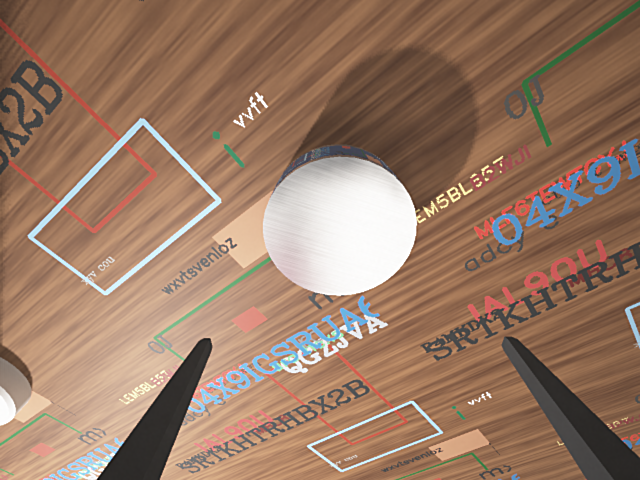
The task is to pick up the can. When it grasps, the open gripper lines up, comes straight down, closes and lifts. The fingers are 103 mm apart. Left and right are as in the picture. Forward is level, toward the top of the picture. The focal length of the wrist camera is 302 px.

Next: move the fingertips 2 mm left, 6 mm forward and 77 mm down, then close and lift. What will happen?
It's held firmly, and lifts cleanly.

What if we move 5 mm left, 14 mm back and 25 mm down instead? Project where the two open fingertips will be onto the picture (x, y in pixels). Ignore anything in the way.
(223, 322) and (452, 321)
